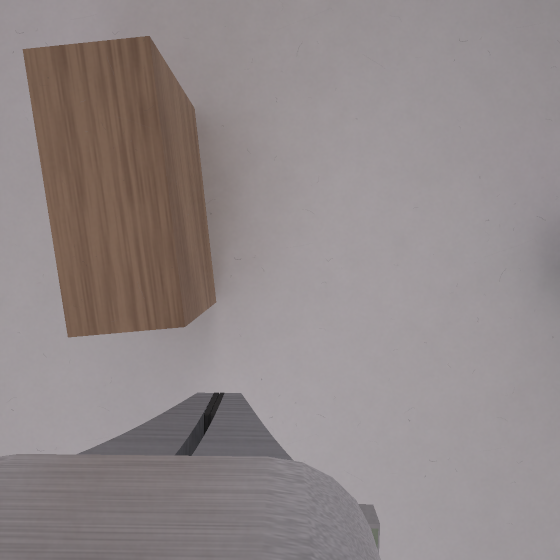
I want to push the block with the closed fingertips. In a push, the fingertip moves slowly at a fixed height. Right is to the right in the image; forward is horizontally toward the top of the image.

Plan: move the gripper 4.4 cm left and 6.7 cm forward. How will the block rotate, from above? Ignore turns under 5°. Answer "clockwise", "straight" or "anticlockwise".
clockwise
